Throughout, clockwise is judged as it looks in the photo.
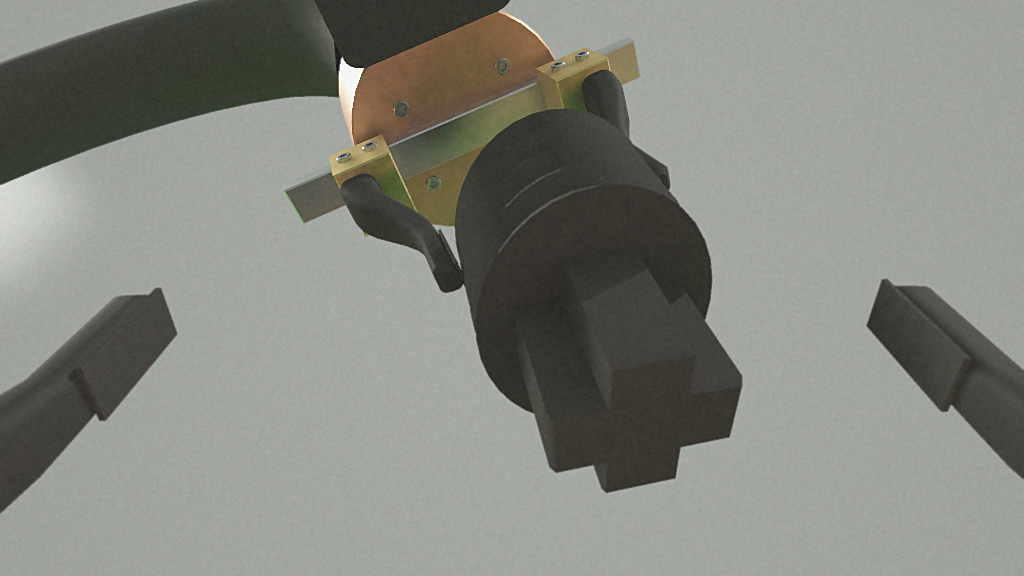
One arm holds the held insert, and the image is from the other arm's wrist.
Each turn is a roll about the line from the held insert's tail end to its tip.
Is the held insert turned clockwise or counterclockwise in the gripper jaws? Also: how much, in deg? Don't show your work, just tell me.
Clockwise, 13°
